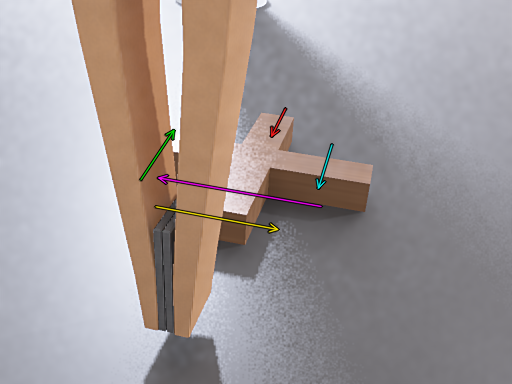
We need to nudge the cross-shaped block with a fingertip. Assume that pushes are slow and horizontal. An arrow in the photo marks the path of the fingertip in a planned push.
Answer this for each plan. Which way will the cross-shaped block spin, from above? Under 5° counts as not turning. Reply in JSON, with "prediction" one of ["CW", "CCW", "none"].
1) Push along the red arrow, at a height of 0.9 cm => {"prediction": "none"}
